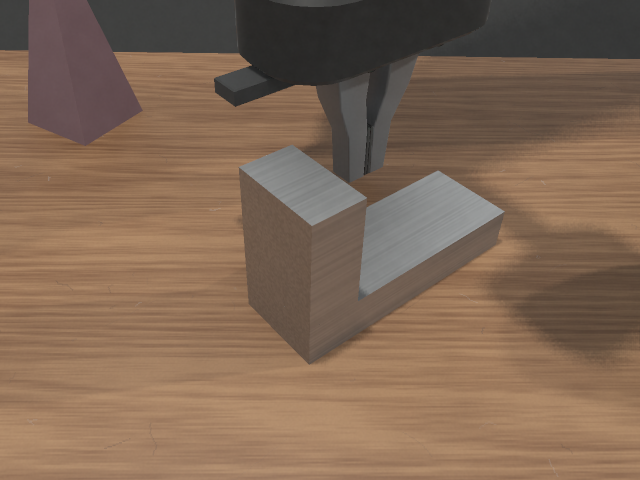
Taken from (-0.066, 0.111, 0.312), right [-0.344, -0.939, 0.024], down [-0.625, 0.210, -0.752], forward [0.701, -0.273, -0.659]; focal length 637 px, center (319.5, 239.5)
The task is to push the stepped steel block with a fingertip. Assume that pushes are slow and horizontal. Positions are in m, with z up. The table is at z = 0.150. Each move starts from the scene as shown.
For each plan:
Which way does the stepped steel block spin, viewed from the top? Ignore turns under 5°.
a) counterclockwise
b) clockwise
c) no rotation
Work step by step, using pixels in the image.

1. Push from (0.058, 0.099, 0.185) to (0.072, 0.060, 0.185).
Center of mass: (356, 250)
Path: (193, 299) to (312, 236)
The line of the push goes through the center of mass.
That leaves almost no lever to turn it.
Answer: c

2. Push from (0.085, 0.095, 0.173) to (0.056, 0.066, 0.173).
Center of mass: (356, 250)
Path: (191, 262) to (309, 303)
Looking along the push, its line passes 0.033 m right of the center of mass.
Pushing on the right turns it counterclockwise.
Answer: a

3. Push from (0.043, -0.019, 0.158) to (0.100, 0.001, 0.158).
Center of mass: (356, 250)
Path: (561, 301) to (428, 211)
Looking along the push, its line passes 0.045 m right of the center of mass.
Pushing on the right turns it counterclockwise.
Answer: a

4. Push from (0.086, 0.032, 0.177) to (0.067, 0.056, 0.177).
Center of mass: (356, 250)
Path: (375, 211) to (328, 263)
The line of the push goes through the center of mass.
That leaves almost no lever to turn it.
Answer: c

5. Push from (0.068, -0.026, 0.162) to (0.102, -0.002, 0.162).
Center of mass: (356, 250)
Path: (539, 242) to (435, 199)
Looking along the push, its line passes 0.049 m right of the center of mass.
Pushing on the right turns it counterclockwise.
Answer: a
